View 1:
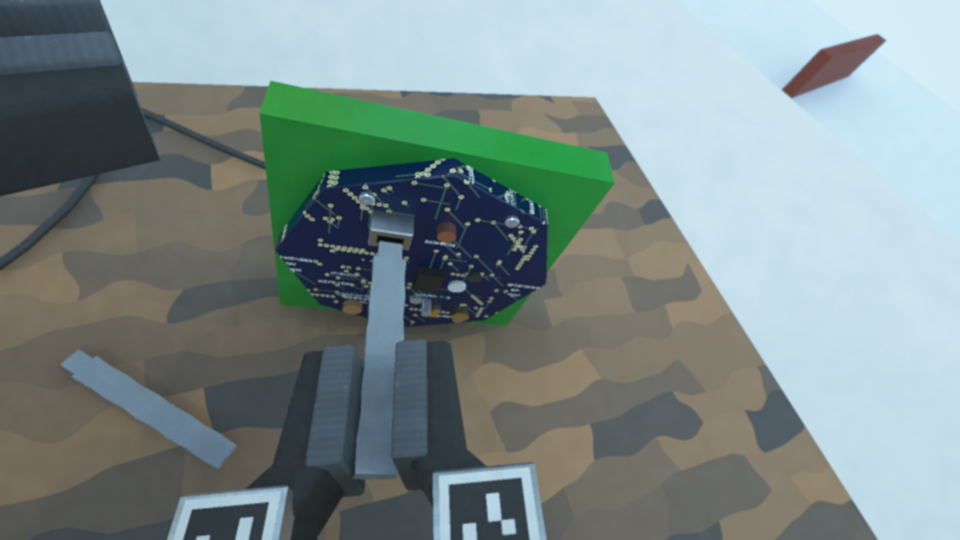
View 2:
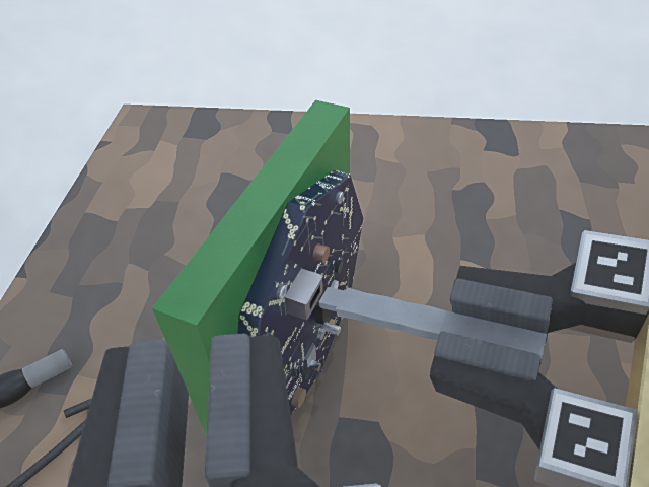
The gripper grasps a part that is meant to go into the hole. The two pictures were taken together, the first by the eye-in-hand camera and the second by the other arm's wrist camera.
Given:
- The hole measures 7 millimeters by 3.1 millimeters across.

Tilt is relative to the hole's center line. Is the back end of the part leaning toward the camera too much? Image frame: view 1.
Yes
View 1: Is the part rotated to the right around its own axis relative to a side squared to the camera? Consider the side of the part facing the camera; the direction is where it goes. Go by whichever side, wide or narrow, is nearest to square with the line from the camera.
Yes
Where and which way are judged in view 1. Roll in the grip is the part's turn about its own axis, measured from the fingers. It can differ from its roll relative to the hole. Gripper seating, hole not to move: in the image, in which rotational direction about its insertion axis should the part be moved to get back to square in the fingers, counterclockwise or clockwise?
Counterclockwise
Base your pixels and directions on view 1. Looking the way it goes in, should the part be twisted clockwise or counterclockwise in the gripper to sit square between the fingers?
It should be twisted counterclockwise in the gripper.
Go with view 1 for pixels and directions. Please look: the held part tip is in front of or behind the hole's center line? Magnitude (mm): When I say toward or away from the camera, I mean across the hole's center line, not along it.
2 mm in front
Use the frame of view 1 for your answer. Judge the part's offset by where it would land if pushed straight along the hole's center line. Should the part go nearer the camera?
No
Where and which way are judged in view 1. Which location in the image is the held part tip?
[390, 245]
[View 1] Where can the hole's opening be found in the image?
[390, 240]
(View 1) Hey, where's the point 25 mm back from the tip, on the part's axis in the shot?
[385, 321]
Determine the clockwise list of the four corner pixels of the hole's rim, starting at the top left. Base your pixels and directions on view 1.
[378, 235], [403, 239], [401, 245], [376, 242]
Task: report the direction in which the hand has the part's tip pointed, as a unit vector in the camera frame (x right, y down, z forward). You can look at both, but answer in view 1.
[-0.09, -0.75, 0.66]
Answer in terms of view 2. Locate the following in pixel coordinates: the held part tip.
[323, 297]
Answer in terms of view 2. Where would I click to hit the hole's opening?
[315, 297]
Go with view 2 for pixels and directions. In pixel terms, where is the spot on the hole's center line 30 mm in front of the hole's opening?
[413, 330]
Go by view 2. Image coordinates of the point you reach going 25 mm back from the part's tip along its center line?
[406, 316]
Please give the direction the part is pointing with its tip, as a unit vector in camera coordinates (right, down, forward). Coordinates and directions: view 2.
[-0.90, -0.18, 0.40]
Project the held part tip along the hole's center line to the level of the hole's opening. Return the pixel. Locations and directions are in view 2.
[315, 294]
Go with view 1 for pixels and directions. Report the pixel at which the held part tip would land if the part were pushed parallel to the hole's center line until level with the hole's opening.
[391, 237]
